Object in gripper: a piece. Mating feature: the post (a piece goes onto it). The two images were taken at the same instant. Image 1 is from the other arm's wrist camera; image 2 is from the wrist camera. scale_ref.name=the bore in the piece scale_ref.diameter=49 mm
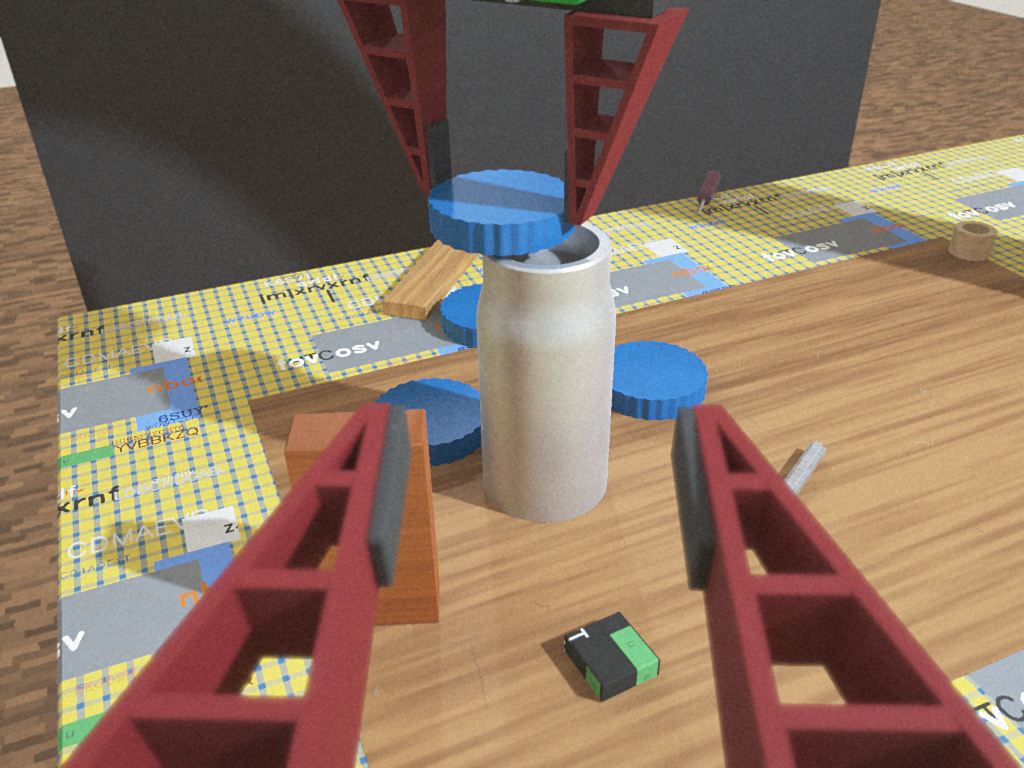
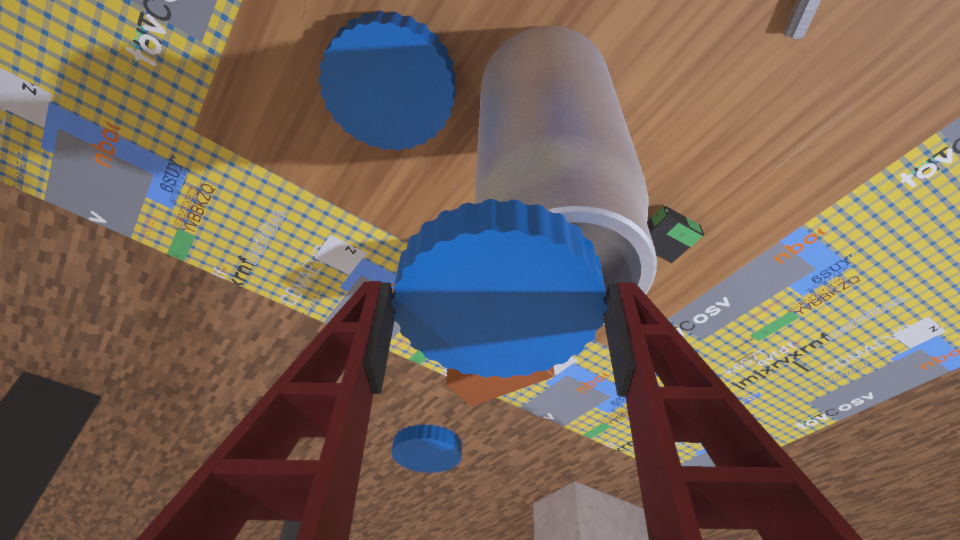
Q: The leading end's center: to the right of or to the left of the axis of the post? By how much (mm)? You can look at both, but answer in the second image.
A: left, 19 mm
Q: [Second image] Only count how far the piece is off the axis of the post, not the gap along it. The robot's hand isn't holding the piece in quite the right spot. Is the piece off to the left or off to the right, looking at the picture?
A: It's off to the left.
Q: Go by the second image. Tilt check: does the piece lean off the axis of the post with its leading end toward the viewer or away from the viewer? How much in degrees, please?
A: away, 0.7 degrees
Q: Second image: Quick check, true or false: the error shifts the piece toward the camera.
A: True
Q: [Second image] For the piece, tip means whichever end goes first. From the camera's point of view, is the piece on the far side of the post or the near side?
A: The near side
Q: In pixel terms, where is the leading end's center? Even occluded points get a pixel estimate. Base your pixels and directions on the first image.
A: [502, 224]
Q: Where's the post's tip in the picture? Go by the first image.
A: [546, 241]
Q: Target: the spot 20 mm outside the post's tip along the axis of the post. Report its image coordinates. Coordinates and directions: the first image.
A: [546, 189]
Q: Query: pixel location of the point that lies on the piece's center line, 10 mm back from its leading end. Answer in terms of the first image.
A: [502, 199]
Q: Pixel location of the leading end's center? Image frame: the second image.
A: [498, 281]
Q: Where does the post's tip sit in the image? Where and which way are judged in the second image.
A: [568, 277]
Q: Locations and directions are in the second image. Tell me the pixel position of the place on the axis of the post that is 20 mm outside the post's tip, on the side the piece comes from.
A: [575, 334]
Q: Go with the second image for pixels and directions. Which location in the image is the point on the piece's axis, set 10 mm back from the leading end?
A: [498, 308]
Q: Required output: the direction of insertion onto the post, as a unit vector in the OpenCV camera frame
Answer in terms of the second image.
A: [0.03, -0.69, 0.73]
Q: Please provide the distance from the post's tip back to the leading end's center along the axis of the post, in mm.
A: 2 mm
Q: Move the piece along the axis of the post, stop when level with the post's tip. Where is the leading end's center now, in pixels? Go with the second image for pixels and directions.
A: [498, 275]
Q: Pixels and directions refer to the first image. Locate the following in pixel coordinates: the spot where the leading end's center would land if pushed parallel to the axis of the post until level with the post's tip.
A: [502, 230]
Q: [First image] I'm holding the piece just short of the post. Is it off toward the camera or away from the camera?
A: It's off away from the camera.
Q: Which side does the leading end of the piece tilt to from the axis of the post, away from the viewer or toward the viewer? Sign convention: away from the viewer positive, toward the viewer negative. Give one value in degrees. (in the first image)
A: -0.6
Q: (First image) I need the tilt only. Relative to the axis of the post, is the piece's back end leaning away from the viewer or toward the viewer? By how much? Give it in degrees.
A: away, 0.6 degrees
